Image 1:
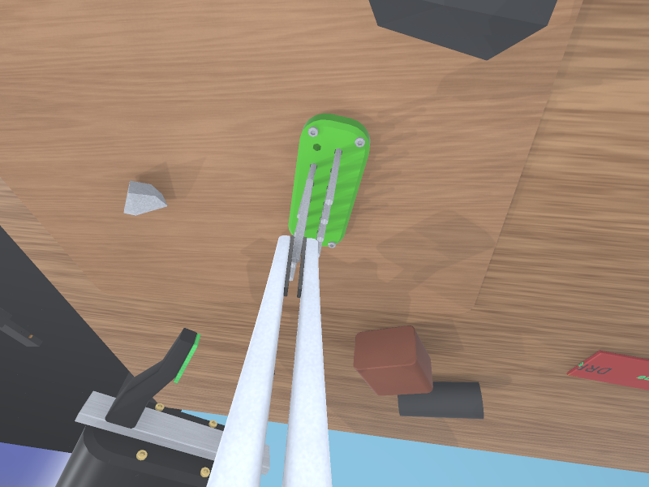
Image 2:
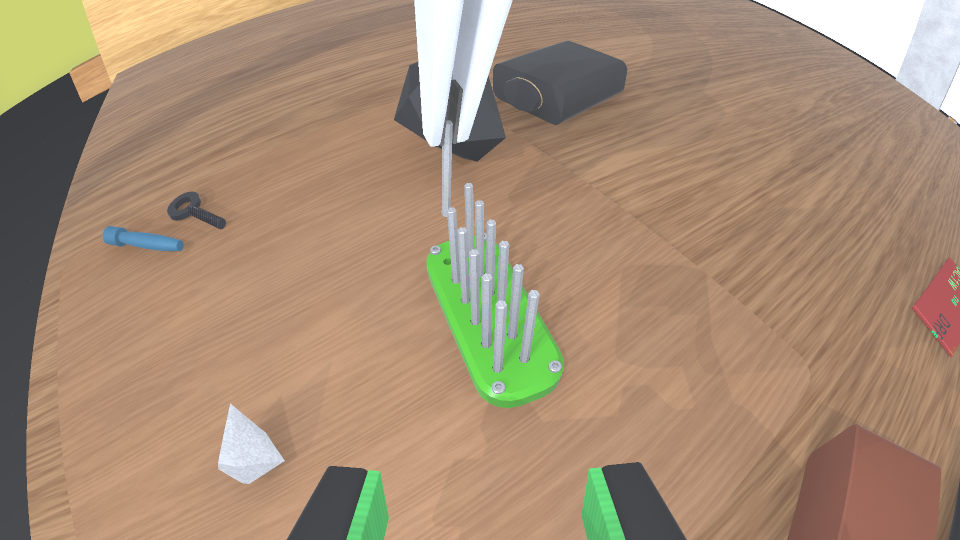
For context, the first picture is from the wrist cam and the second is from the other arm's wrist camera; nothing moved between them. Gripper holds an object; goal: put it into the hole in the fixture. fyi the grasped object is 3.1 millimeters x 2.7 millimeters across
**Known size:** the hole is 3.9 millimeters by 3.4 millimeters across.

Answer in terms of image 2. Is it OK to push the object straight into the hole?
No. Swing the object's back end 4° left and 4° farther from the camera, pivoting on its tip. Roll it 7° clockwise, as seen from its back end. Shift the object 0.8 mm left. Then slide it straight in.

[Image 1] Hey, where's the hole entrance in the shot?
(316, 147)

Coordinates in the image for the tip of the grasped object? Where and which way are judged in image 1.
(309, 181)

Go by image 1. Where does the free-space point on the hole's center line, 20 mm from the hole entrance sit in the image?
(310, 173)

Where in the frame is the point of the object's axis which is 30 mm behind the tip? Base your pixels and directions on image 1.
(299, 239)

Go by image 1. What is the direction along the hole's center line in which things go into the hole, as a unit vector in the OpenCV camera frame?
[0.13, -0.71, 0.69]

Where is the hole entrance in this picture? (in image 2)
(447, 261)

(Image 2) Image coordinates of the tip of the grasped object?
(446, 214)

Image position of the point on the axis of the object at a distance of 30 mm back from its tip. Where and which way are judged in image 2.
(447, 146)

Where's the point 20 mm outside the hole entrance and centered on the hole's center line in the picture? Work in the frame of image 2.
(444, 224)

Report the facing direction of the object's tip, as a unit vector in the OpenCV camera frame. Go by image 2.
[-0.06, 0.62, 0.78]

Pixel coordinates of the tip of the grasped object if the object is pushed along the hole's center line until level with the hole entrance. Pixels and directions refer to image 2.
(449, 261)

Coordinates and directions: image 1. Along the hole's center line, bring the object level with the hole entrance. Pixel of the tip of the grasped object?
(318, 148)

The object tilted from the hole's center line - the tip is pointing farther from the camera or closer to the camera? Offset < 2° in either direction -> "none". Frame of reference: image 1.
Closer

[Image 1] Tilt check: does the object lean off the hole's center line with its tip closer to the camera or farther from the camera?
Closer

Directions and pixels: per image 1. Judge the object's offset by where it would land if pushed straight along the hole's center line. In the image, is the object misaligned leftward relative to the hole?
No
